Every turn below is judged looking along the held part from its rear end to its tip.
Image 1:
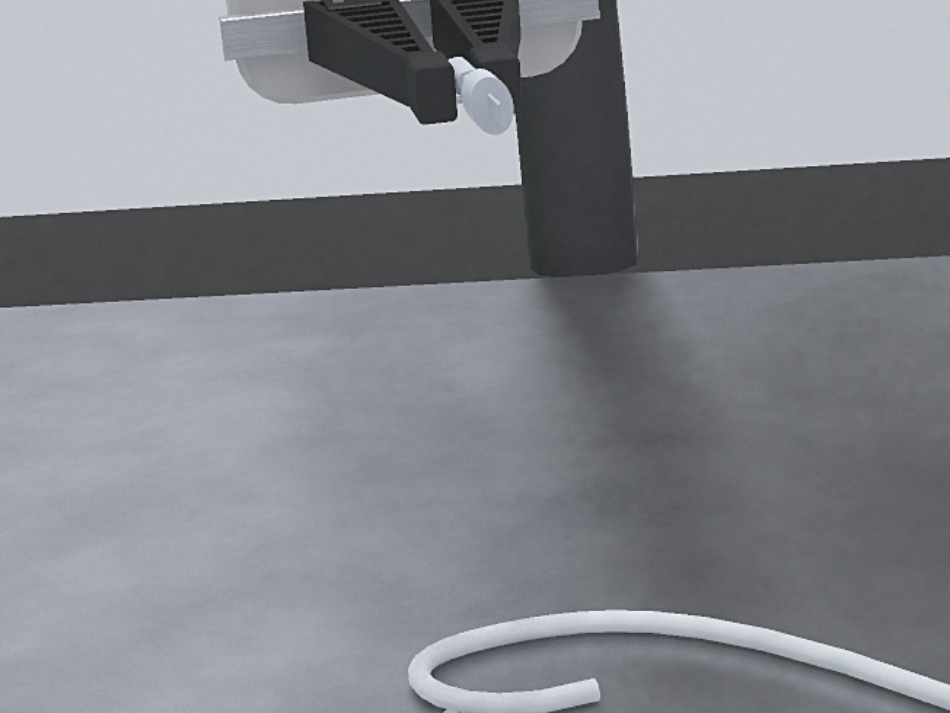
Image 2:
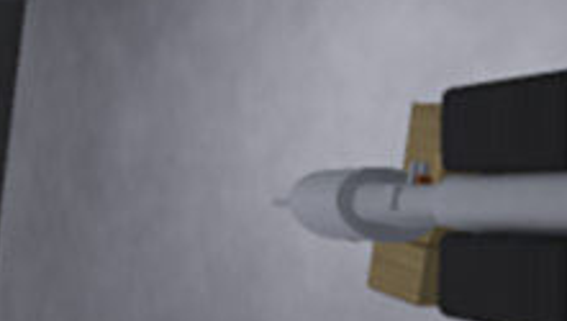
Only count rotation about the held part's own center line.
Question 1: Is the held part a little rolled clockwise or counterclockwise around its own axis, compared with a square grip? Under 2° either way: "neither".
Clockwise
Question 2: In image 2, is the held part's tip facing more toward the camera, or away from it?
Away
